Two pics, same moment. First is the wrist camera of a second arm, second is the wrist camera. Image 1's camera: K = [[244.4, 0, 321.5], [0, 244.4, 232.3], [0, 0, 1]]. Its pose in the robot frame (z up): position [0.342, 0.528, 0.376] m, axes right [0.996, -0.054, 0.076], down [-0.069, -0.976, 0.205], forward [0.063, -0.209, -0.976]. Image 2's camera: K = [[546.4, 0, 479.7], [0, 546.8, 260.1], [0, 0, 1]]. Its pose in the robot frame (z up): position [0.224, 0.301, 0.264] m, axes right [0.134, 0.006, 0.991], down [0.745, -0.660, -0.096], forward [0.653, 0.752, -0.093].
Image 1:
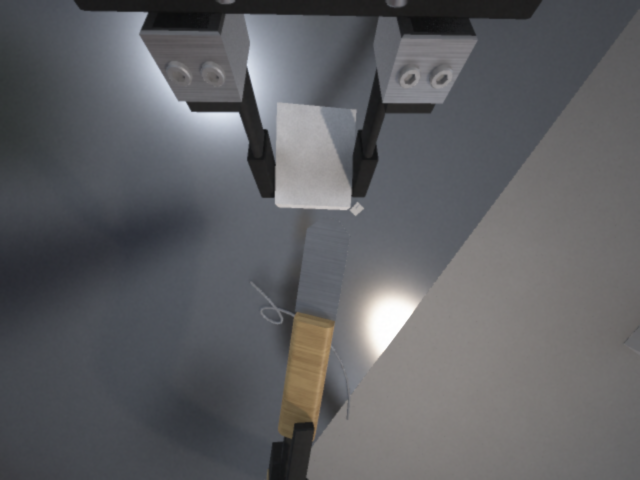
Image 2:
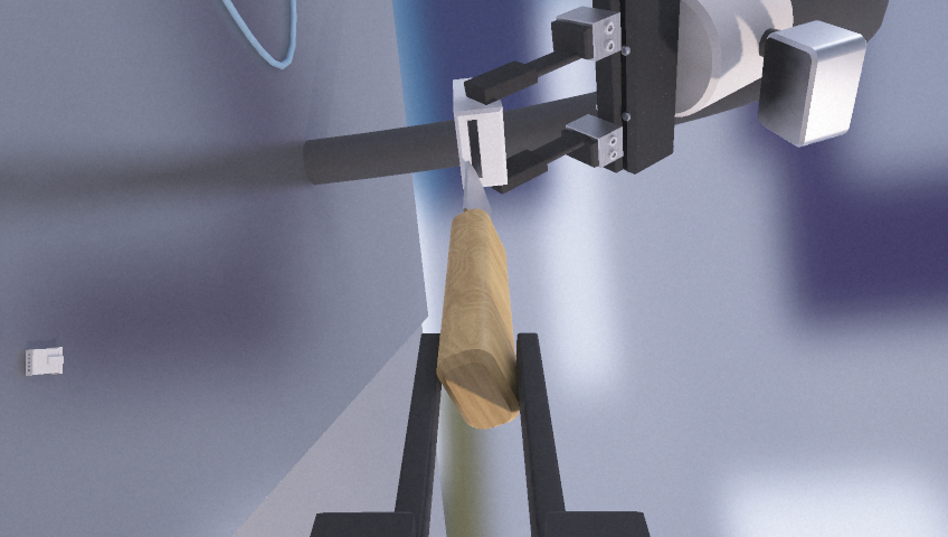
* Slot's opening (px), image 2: x=475, y=150
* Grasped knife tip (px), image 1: x=330, y=218
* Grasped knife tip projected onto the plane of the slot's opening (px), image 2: x=478, y=174
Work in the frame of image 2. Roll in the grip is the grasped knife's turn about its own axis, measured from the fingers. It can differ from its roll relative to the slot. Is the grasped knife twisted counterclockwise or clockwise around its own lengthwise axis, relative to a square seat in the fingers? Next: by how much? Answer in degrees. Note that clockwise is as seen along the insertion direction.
23 degrees counterclockwise
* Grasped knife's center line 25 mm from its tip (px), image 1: x=323, y=261
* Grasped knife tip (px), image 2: x=478, y=179
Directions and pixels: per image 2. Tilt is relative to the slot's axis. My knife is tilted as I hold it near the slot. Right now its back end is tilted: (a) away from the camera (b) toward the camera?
b
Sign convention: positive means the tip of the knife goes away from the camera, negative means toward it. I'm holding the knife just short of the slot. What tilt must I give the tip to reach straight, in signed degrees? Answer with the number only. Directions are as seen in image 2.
-6
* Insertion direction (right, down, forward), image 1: [0.05, -0.99, -0.13]
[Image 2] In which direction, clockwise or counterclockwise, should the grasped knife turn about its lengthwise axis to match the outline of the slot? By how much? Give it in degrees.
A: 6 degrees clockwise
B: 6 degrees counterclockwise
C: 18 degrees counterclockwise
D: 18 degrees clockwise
D
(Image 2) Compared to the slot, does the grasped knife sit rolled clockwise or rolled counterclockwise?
Counterclockwise
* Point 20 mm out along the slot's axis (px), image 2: x=477, y=169
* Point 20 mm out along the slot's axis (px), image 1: x=308, y=244
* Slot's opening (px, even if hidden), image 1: x=309, y=207
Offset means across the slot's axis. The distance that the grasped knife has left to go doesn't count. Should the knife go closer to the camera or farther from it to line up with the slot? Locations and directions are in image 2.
Closer
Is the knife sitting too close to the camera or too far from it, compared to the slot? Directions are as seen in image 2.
Too far
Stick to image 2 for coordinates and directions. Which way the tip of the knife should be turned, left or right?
It should be turned to the left.
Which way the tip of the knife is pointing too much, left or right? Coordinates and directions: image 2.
It points too much to the right.
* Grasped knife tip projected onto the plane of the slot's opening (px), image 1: x=331, y=208
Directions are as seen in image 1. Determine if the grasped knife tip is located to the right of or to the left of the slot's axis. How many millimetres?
11.7 mm right
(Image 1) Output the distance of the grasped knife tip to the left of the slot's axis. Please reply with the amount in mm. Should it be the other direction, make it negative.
-11.7
